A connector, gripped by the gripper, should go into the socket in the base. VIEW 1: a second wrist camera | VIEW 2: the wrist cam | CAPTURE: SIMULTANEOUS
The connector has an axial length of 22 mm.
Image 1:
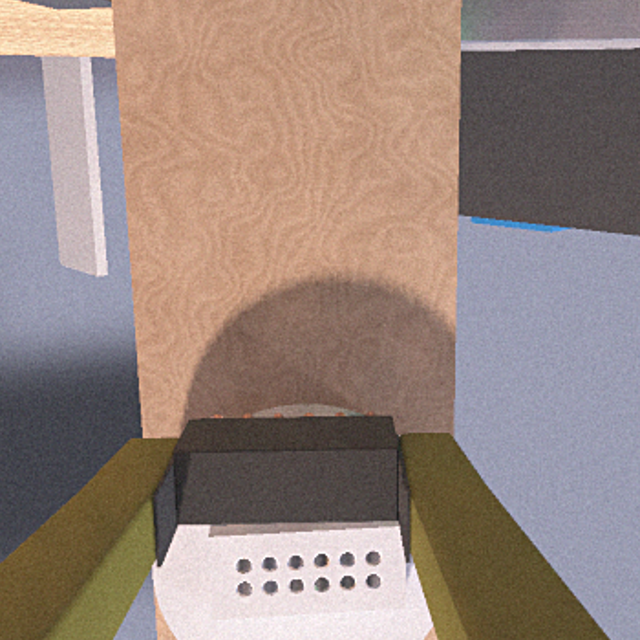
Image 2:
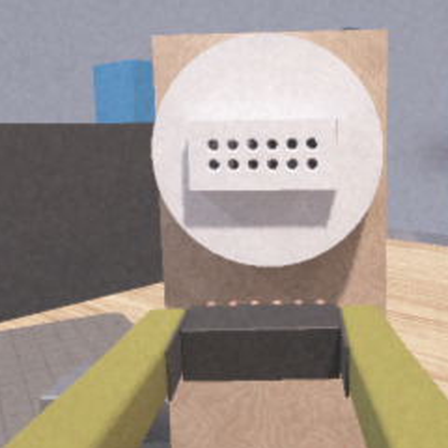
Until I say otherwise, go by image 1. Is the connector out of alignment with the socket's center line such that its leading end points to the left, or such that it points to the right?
Right
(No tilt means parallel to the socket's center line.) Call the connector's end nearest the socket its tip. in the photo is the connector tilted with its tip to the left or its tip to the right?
right
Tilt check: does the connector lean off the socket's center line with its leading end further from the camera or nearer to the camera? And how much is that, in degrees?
Further, 3 degrees
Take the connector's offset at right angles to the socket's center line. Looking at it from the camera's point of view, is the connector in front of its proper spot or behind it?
front
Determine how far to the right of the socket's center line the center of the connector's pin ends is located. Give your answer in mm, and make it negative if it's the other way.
-0.6
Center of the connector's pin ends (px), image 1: (294, 433)
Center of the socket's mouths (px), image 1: (309, 573)
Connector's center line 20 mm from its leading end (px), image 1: (287, 481)
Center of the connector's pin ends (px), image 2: (266, 315)
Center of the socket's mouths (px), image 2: (262, 155)
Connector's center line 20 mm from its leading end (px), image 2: (261, 350)
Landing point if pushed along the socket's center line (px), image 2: (274, 294)
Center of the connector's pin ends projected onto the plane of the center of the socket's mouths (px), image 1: (291, 397)
